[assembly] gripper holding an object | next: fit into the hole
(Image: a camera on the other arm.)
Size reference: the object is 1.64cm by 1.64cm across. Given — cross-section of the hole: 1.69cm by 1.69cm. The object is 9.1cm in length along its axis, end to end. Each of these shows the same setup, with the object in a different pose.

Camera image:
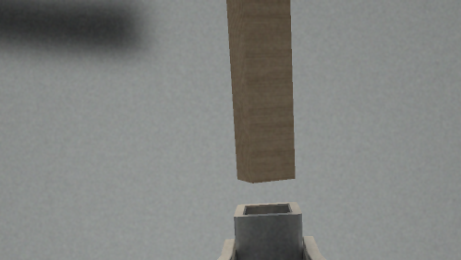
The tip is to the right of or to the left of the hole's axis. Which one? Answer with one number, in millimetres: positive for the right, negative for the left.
-0.3
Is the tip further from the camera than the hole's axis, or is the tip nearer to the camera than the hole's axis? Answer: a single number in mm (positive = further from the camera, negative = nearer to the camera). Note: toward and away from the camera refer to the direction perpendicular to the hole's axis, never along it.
-2.4
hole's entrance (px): (267, 208)
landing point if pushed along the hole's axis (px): (266, 210)
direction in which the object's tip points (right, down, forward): [0.07, 0.97, 0.22]

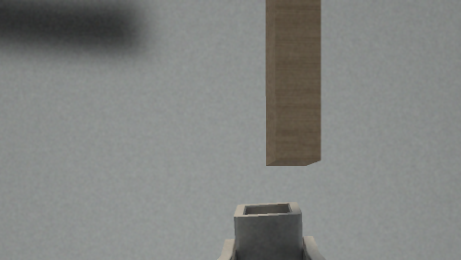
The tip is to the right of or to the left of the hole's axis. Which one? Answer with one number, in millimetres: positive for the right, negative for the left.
10.0
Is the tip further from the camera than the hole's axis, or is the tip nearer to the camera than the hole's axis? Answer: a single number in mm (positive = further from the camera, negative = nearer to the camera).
1.9
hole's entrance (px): (267, 208)
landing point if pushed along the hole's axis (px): (293, 206)
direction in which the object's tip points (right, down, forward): [0.01, 1.00, 0.03]

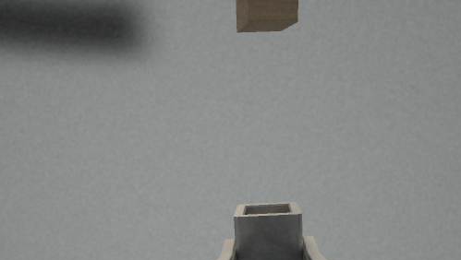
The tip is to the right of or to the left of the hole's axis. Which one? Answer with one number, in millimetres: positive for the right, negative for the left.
2.3
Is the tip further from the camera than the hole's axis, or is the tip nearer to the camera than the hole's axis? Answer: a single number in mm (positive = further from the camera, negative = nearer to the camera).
-4.8
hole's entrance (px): (267, 208)
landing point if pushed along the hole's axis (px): (273, 211)
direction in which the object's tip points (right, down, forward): [0.05, 0.95, 0.30]

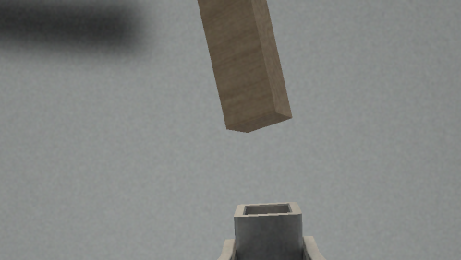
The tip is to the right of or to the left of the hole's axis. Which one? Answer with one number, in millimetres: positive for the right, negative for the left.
-1.0
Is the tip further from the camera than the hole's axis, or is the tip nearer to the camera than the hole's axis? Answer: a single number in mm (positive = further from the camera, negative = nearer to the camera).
-20.4
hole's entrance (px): (267, 208)
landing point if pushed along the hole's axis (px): (264, 220)
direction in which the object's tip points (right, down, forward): [0.22, 0.97, 0.03]

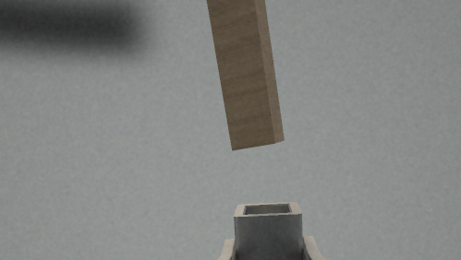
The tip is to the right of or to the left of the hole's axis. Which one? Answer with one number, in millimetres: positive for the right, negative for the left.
-2.0
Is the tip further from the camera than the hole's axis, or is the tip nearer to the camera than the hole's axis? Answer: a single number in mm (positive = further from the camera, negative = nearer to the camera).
3.3
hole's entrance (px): (267, 208)
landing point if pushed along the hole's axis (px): (261, 207)
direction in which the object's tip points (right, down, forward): [0.18, 0.96, 0.21]

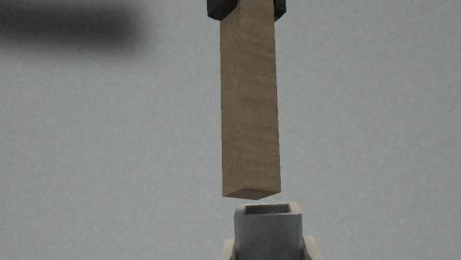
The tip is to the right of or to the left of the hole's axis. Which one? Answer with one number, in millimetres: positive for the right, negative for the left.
-5.9
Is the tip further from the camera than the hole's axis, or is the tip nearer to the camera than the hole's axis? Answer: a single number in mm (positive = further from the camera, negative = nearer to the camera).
0.9
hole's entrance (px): (267, 208)
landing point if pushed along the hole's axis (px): (251, 209)
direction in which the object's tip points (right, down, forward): [0.01, 0.99, -0.16]

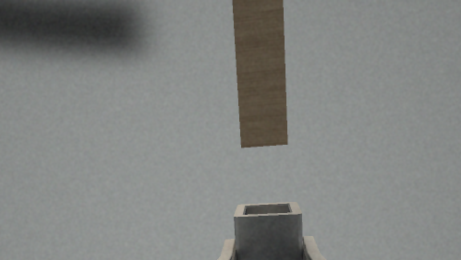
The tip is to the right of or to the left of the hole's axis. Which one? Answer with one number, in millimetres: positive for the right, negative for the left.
0.0
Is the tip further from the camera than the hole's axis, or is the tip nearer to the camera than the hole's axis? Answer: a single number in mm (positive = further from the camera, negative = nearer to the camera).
0.1
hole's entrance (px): (267, 208)
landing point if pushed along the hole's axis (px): (267, 208)
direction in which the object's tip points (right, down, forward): [0.08, 0.97, 0.22]

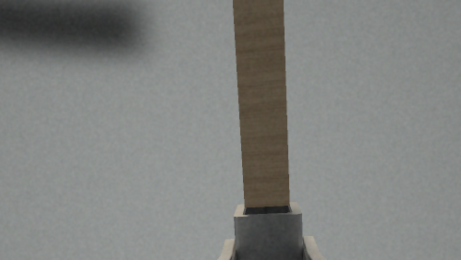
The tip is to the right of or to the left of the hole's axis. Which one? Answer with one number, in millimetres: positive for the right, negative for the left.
0.0
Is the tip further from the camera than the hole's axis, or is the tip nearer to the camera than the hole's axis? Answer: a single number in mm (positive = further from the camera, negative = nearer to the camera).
0.0
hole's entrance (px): (267, 208)
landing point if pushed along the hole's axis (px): (267, 208)
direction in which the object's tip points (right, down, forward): [0.07, 0.97, 0.22]
